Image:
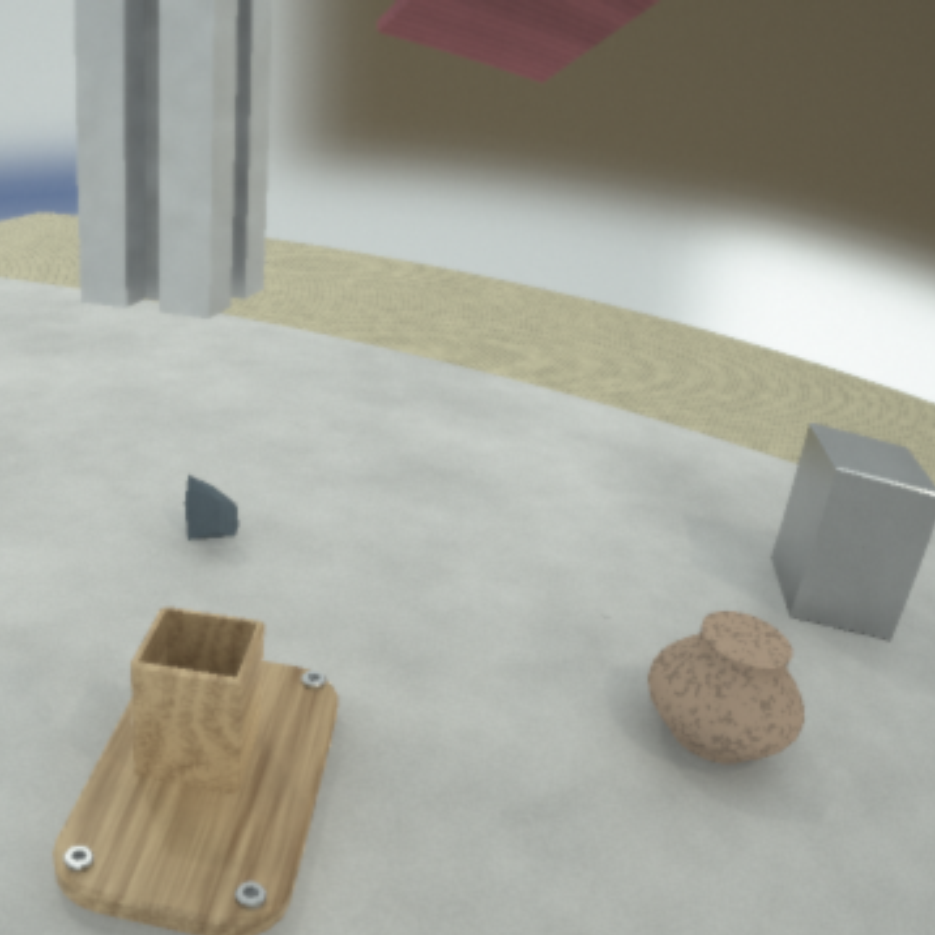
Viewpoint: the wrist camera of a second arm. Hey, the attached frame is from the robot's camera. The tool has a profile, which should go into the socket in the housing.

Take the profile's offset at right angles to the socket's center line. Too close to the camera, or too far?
Too close.
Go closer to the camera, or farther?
Farther.
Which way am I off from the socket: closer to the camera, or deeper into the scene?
Closer to the camera.
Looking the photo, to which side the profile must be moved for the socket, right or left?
Right
